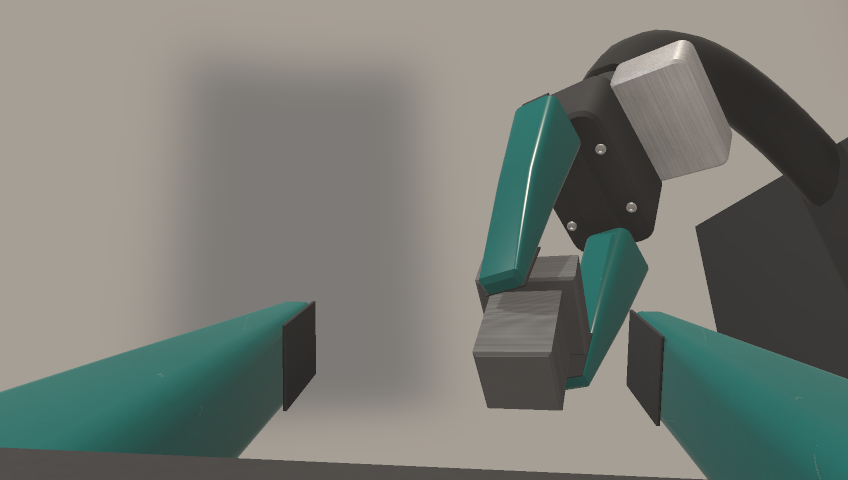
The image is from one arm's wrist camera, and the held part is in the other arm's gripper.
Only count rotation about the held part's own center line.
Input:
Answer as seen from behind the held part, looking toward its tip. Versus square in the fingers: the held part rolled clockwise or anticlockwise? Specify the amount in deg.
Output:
anticlockwise, 19°
